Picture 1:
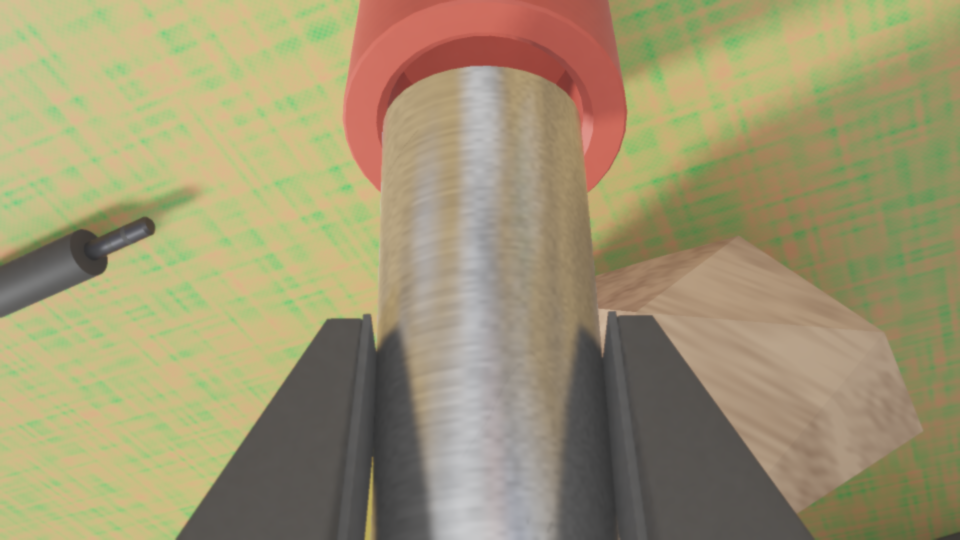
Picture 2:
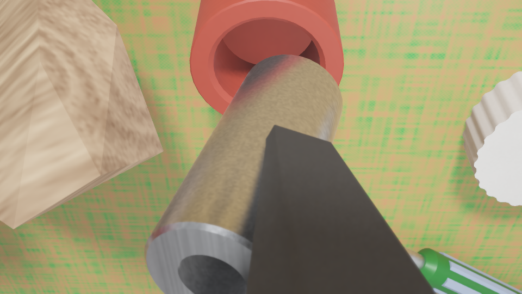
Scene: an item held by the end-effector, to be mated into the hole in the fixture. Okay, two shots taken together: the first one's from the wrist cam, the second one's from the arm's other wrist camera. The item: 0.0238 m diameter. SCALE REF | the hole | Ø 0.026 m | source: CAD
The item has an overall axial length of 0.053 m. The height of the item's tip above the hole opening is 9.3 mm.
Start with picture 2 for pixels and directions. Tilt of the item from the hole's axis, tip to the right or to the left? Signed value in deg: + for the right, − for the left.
15
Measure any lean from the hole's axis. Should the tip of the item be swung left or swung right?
It should be swung left.
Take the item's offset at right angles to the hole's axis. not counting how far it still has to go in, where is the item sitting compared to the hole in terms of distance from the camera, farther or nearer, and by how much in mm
farther, 2.3 mm
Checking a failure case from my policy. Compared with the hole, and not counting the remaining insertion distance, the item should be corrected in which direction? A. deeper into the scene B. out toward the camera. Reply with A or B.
B
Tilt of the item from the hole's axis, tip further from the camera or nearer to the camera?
Further
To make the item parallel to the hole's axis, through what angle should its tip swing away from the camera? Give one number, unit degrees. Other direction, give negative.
-6
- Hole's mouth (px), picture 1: (484, 127)
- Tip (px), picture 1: (482, 131)
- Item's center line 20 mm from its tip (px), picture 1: (486, 277)
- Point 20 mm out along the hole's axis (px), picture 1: (485, 230)
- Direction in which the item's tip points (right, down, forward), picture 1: [-0.02, -0.87, 0.48]
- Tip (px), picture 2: (291, 100)
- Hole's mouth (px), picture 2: (266, 69)
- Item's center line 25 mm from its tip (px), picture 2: (261, 168)
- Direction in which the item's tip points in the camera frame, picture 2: [0.28, -0.59, 0.76]
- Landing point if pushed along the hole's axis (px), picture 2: (290, 76)
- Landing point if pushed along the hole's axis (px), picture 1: (481, 87)
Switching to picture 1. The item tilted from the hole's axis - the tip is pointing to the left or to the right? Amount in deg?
1 deg left
